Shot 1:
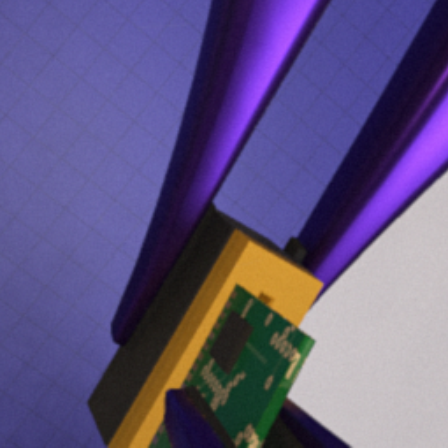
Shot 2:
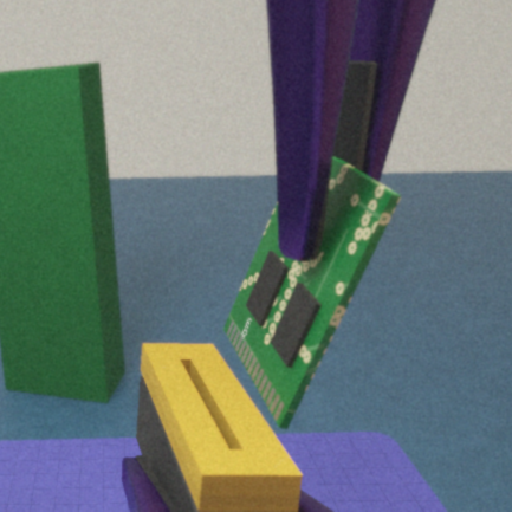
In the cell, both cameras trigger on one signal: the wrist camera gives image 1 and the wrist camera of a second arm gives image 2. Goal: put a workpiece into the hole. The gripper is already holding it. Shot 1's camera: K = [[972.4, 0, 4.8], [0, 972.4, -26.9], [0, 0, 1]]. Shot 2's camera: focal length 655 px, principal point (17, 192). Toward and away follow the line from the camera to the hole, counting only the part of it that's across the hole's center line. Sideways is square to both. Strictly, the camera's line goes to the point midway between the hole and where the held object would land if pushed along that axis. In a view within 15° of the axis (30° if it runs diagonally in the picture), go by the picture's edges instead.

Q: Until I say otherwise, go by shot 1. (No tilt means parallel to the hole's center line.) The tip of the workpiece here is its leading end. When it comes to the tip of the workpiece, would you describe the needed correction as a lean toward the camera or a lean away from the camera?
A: Toward
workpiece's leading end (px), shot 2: (251, 374)
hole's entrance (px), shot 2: (208, 397)
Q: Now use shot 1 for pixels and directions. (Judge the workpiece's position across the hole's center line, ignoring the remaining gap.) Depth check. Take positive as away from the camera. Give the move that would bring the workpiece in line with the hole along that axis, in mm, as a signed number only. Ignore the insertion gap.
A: +7
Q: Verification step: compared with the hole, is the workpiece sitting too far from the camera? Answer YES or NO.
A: NO
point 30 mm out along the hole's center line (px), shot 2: (221, 255)
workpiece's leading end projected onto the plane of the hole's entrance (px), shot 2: (248, 399)
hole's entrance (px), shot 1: (220, 376)
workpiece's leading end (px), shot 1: (195, 368)
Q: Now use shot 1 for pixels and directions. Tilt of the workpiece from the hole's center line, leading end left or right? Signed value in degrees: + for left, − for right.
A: 0
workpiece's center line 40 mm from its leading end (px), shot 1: (243, 438)
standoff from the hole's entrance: 6 mm
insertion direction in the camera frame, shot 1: [-0.12, -0.05, 0.99]
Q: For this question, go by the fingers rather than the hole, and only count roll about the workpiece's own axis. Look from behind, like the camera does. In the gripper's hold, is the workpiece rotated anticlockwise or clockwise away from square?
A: It's rotated clockwise by 30 degrees.
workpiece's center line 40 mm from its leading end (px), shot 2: (334, 190)
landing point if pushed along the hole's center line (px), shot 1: (185, 354)
